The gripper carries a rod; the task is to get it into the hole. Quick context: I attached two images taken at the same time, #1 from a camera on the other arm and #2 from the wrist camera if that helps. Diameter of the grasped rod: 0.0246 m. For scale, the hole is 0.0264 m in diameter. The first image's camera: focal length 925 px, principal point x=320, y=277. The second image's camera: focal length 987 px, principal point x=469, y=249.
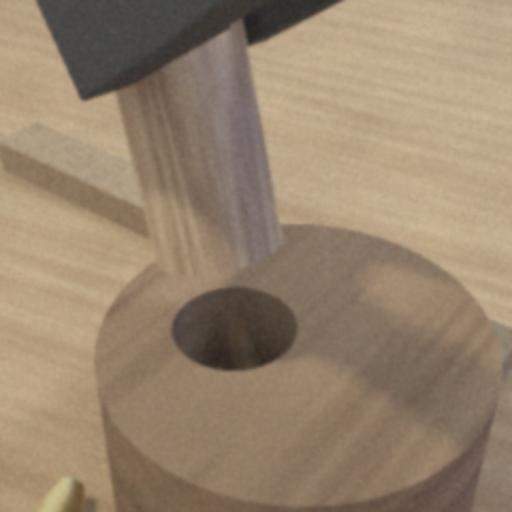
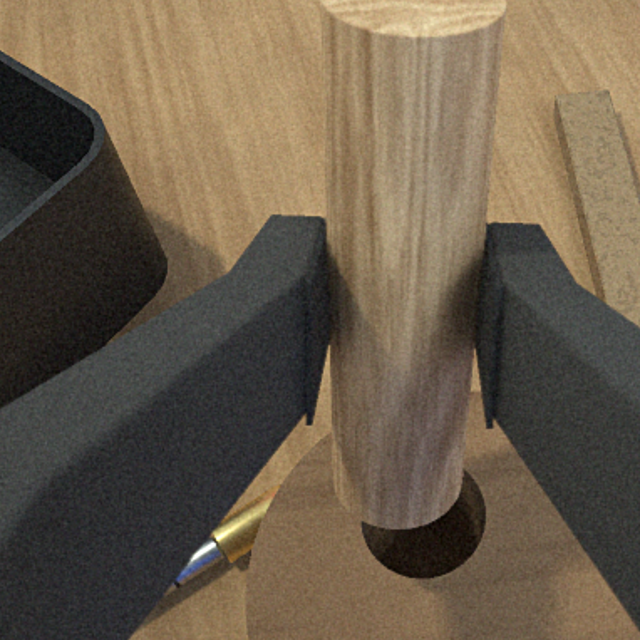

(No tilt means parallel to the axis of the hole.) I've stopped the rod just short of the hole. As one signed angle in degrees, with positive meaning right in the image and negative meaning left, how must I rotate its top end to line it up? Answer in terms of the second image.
-7°

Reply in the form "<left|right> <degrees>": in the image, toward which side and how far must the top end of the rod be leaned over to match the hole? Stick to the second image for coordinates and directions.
left 7

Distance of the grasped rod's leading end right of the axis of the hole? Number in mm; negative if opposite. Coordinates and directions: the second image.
-4

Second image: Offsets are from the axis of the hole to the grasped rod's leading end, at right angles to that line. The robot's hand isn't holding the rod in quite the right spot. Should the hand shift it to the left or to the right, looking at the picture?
It should shift it to the right.

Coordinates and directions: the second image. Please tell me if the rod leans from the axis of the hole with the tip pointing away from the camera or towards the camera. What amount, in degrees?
Towards, 18°

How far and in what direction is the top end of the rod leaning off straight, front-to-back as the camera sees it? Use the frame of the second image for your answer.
18° away from the camera
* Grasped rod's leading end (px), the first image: x=220, y=249
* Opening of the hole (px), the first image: x=234, y=327
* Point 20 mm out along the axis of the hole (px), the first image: x=233, y=251
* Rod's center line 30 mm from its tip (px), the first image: x=186, y=95
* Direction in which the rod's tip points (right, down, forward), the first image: [0.16, 0.91, 0.39]
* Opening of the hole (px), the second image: x=423, y=515
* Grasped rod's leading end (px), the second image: x=398, y=476
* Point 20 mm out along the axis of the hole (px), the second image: x=419, y=480
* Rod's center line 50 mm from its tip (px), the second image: x=404, y=270
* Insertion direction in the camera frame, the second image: [0.00, 0.56, 0.83]
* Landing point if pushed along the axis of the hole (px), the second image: x=405, y=515
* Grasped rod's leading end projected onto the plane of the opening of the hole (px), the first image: x=222, y=336

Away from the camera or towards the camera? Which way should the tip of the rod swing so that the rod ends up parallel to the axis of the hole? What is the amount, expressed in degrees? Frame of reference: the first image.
Away, 17°

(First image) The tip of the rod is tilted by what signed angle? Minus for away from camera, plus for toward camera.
+17°
